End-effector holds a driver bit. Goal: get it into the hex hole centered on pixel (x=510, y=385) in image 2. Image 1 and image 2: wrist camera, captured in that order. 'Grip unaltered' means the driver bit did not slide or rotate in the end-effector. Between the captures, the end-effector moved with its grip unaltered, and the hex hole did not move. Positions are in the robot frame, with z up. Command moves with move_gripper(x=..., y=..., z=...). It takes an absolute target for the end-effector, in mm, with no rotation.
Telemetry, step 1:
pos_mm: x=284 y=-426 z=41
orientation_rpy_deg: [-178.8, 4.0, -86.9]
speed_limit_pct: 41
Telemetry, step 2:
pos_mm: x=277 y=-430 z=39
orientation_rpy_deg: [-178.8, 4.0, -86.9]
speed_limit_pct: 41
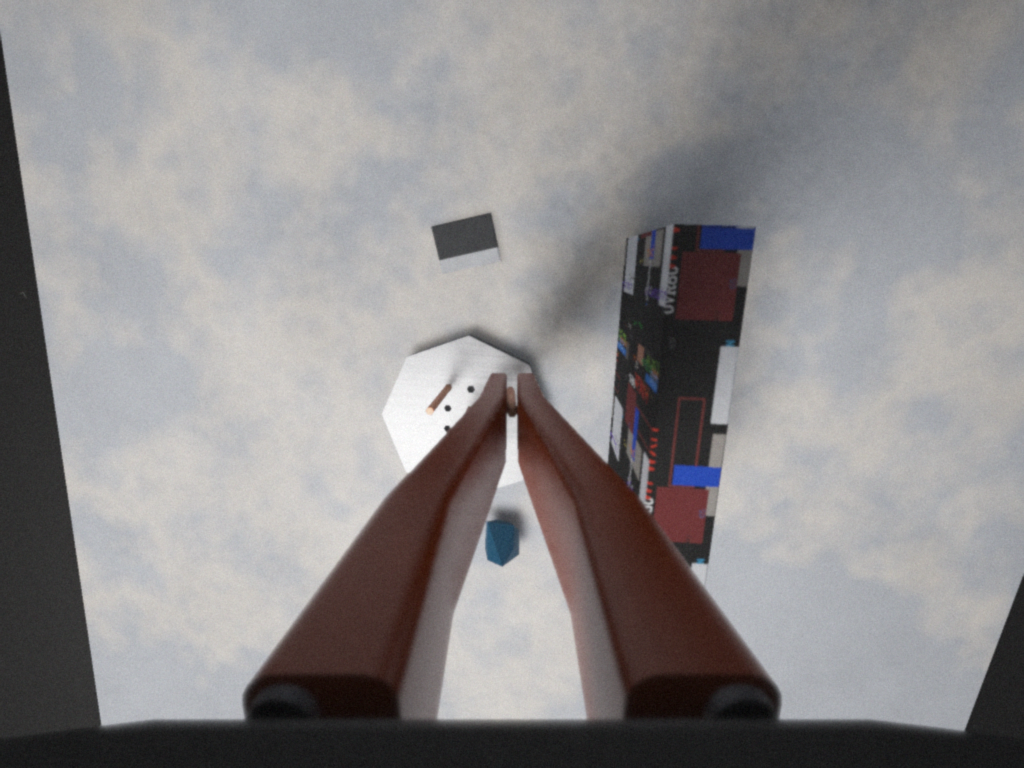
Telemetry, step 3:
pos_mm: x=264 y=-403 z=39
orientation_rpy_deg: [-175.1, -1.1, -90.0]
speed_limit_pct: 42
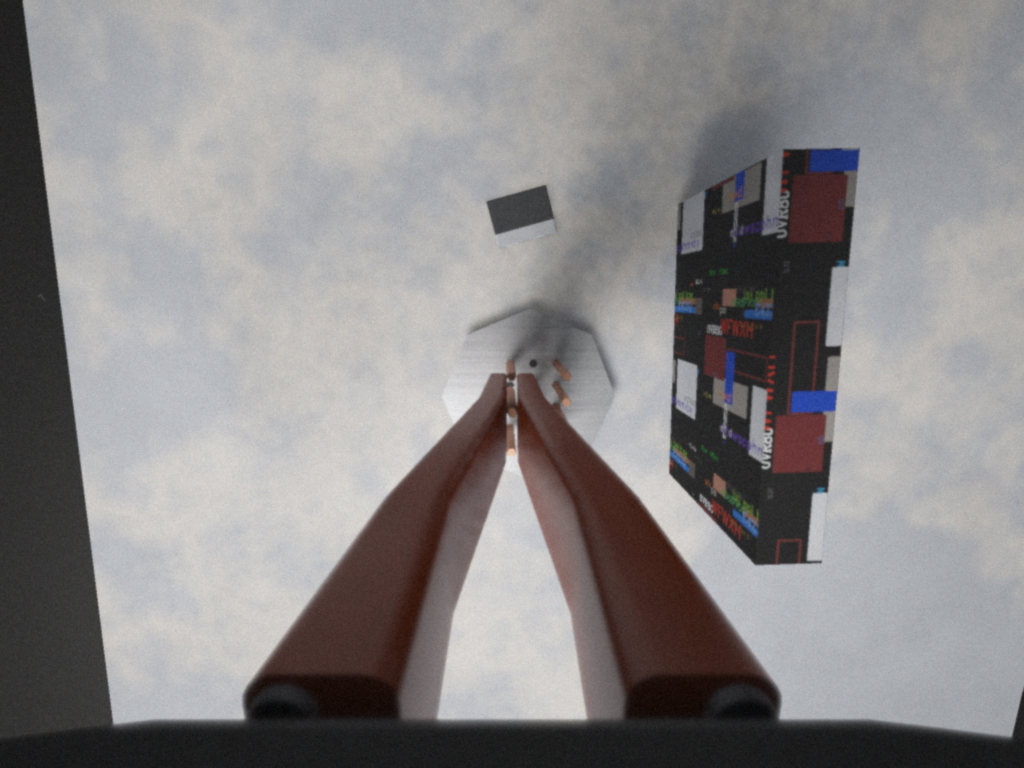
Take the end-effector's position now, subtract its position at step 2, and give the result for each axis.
x=-13 y=27 z=0

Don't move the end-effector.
move_gripper(x=264, y=-403, z=39)
